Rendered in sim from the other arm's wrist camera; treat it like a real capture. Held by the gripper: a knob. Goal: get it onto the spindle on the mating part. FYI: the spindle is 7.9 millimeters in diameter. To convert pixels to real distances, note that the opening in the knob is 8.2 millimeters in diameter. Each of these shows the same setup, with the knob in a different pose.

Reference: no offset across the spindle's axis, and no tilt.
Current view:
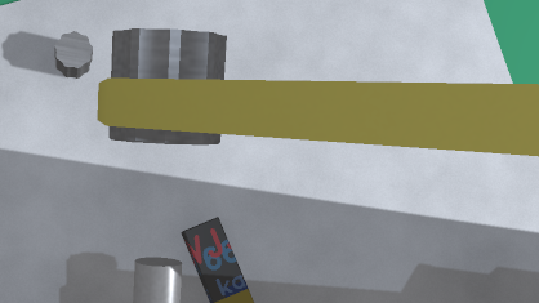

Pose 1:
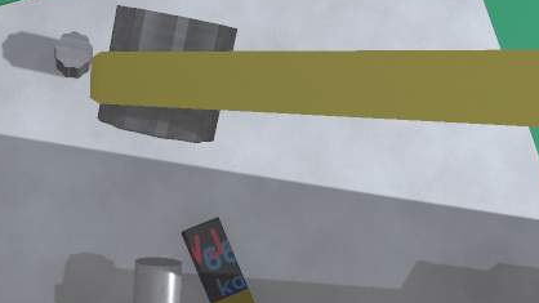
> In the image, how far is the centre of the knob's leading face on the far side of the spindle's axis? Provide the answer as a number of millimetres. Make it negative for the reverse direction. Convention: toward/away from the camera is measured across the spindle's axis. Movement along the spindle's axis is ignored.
-7.4
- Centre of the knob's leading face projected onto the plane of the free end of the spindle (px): (148, 270)
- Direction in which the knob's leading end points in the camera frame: [-0.18, 0.95, 0.25]

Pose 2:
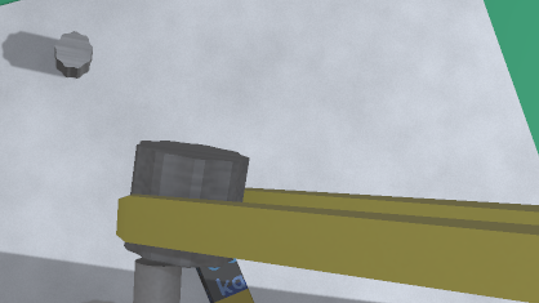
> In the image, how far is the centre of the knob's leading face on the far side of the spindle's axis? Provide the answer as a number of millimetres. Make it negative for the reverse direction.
-1.3
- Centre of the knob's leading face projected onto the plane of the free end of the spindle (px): (177, 264)
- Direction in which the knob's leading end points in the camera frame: [-0.12, 0.96, 0.25]

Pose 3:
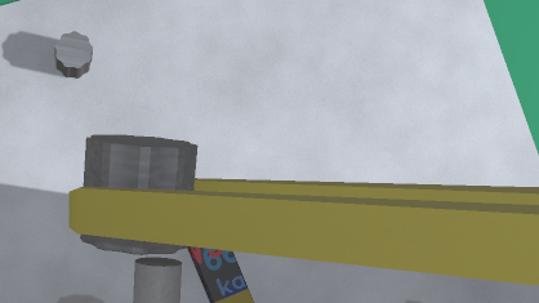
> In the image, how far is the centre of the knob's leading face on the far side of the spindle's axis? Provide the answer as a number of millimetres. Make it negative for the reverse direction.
0.8
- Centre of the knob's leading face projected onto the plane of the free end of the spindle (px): (133, 259)
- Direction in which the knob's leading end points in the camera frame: [-0.07, 0.97, 0.22]

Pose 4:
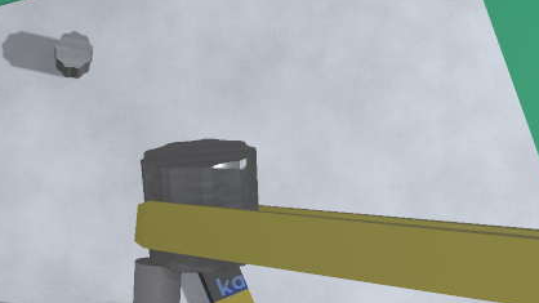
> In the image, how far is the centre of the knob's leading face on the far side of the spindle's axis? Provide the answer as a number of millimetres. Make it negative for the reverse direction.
-1.6
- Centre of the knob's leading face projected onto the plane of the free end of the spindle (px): (203, 266)
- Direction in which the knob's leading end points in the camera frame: [0.09, 0.93, 0.34]

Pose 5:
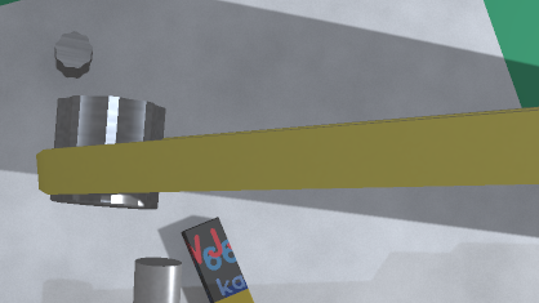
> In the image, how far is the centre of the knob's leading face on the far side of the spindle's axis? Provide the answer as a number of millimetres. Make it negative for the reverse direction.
3.0
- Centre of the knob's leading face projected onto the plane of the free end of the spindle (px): (101, 256)
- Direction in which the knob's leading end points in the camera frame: [-0.08, 1.00, 0.02]

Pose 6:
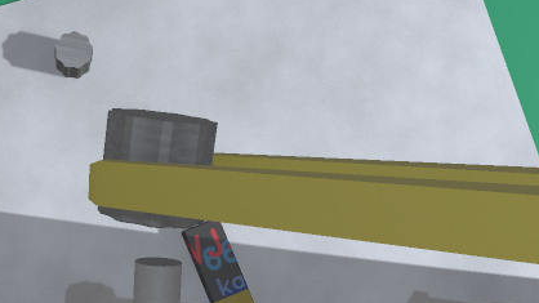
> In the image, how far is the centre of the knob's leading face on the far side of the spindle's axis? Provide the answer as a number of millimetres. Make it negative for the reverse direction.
3.6
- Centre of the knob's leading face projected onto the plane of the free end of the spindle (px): (148, 257)
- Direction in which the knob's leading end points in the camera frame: [-0.12, 0.96, 0.24]
